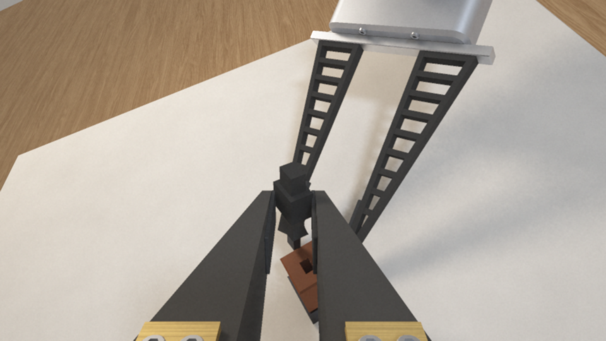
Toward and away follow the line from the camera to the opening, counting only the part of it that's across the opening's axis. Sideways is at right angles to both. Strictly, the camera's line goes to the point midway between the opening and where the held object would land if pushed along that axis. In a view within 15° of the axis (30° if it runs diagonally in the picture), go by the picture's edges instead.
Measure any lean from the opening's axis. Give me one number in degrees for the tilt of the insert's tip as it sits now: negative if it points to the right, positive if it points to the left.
+16°
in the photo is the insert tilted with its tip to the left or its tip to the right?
left
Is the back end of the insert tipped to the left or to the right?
right
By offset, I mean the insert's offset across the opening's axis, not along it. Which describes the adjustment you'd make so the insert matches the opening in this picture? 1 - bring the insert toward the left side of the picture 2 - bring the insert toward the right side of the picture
2
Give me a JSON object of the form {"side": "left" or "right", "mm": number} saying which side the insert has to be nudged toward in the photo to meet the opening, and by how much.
{"side": "right", "mm": 1.4}
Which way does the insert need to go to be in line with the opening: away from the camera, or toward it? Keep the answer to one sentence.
It needs to go toward the camera.
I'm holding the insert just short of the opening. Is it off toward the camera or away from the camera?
It's off away from the camera.
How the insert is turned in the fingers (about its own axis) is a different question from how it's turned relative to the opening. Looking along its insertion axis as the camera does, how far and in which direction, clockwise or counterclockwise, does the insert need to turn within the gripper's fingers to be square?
It needs to turn 31° clockwise in the fingers.
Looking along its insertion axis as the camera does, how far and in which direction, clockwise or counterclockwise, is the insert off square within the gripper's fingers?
It's 31° counterclockwise off square in the fingers.
